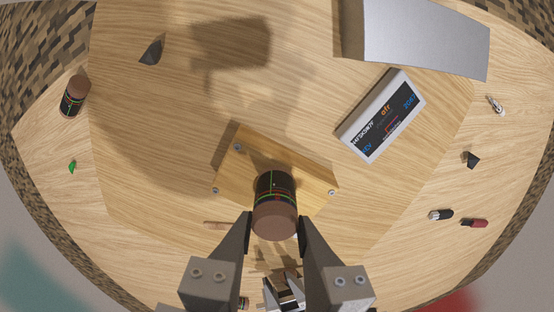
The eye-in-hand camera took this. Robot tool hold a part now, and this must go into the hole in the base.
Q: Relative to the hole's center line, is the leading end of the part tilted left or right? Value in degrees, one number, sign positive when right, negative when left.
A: 0.0
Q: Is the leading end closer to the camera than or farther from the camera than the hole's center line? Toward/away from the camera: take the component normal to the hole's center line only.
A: closer
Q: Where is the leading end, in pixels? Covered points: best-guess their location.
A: (275, 180)
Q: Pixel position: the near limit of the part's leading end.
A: (276, 166)
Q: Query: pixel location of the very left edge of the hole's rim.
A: (252, 187)
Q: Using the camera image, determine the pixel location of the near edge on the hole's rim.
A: (275, 170)
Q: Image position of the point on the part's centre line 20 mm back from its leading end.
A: (275, 197)
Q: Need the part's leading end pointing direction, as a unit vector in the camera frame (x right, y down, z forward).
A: [-0.01, -0.49, 0.87]
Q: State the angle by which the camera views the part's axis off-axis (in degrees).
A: 36.4
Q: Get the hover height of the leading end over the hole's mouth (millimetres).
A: 9.5
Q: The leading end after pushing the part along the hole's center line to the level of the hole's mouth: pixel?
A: (275, 173)
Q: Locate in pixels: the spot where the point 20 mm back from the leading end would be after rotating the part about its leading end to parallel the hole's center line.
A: (275, 197)
